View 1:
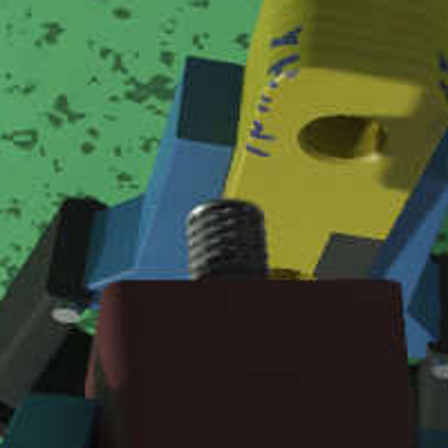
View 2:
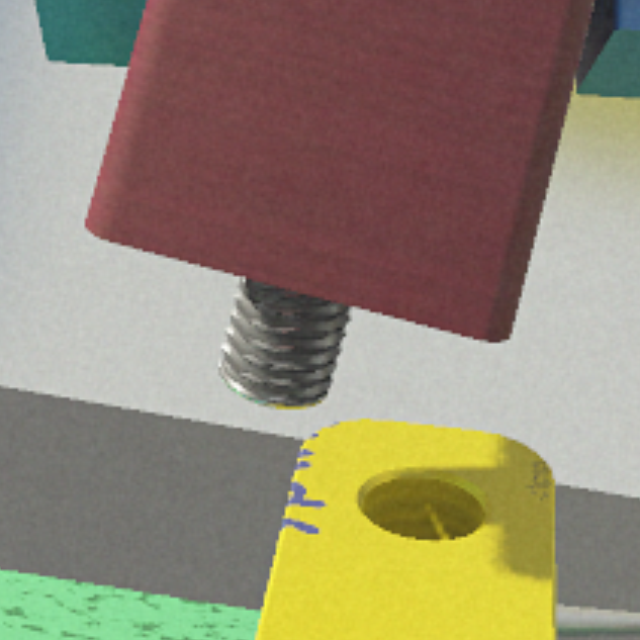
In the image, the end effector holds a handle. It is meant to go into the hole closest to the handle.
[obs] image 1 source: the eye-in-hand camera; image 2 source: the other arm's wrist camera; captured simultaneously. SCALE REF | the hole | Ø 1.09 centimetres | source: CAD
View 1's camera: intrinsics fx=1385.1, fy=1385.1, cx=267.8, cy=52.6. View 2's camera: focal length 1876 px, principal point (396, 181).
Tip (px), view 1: (225, 215)
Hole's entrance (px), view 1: (344, 140)
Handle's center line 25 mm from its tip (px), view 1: (240, 411)
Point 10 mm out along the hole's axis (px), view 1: (340, 209)
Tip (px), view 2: (273, 381)
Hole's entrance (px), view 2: (424, 503)
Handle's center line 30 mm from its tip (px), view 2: (359, 57)
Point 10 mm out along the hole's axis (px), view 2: (435, 403)
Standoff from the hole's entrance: 11.9 mm
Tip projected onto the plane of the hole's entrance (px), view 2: (264, 501)
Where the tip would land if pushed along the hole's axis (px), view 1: (234, 134)
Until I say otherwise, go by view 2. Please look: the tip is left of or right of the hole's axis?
Left
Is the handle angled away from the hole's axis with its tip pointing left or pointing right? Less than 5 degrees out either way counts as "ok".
Left
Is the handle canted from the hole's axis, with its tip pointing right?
No
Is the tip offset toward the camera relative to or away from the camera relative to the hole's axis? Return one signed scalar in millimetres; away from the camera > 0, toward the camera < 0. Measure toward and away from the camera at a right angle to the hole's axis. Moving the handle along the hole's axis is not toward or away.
-2.1
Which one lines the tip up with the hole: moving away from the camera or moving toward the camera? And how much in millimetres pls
Away, 2.1 mm
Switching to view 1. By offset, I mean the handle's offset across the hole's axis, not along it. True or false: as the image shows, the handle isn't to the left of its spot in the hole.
False
